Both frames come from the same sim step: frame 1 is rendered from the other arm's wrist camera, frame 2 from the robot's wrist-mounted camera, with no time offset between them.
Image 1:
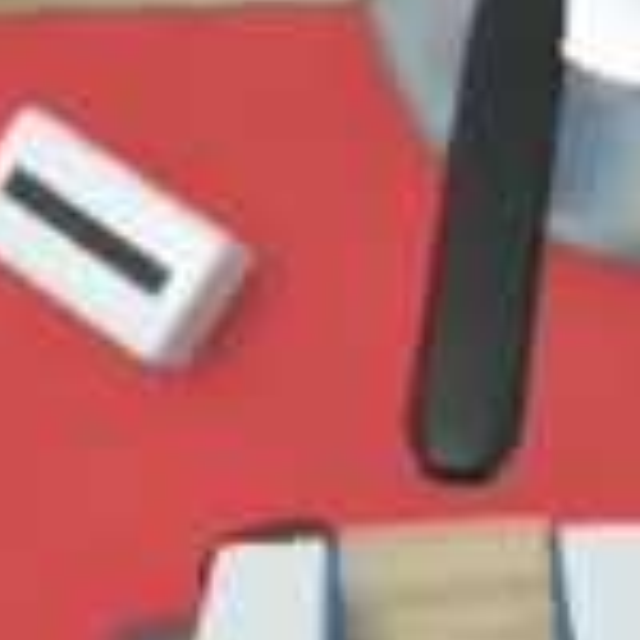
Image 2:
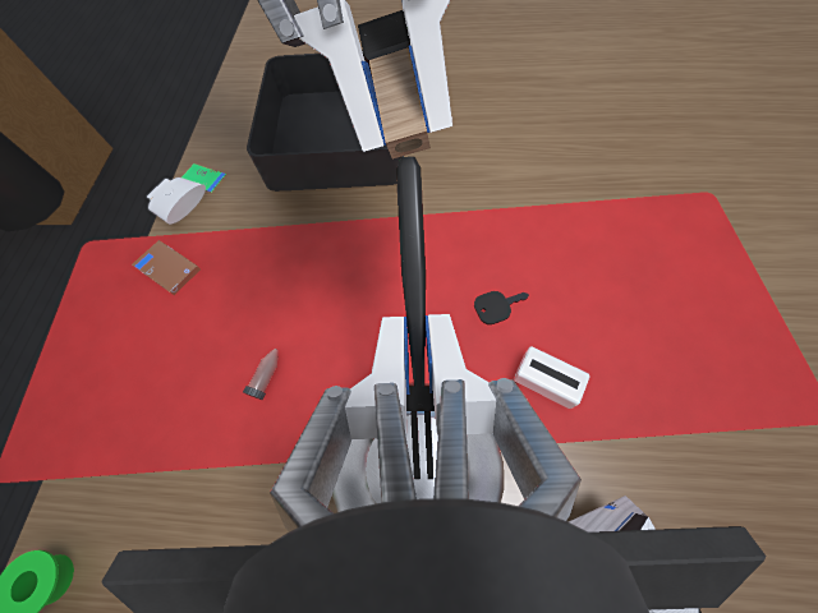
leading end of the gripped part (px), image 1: (456, 476)
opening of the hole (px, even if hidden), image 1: (443, 542)
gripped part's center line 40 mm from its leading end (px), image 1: (509, 95)
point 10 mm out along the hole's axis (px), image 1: (437, 424)
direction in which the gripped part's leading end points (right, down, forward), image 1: [-0.12, 0.86, -0.50]
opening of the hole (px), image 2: (408, 145)
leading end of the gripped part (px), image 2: (407, 158)
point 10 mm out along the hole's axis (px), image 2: (413, 169)
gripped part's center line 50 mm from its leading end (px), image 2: (414, 288)
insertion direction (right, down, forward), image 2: [-0.19, -0.97, 0.17]
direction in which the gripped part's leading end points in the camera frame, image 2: [-0.05, -1.00, -0.06]
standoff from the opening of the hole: 5.3 mm
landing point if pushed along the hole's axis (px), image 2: (405, 145)
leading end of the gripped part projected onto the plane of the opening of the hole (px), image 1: (460, 539)

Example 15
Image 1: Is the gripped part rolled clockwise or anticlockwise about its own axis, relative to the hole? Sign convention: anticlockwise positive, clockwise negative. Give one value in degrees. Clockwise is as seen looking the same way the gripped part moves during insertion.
-2

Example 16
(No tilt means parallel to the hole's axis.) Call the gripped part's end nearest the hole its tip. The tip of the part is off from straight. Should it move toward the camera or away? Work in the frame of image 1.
away

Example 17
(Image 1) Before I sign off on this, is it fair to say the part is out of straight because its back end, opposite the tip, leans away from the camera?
Yes

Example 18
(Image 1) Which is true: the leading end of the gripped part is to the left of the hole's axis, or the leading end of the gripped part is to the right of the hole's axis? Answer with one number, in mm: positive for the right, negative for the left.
1.3

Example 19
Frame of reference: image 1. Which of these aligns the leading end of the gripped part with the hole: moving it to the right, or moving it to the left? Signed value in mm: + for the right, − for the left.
-1.3

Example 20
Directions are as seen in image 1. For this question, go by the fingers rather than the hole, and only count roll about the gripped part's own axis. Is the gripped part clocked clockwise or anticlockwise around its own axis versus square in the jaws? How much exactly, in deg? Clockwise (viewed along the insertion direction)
anticlockwise, 5°

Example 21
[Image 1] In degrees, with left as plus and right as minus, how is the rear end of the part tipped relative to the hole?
-10°

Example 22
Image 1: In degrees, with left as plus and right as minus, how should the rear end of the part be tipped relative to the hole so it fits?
+10°
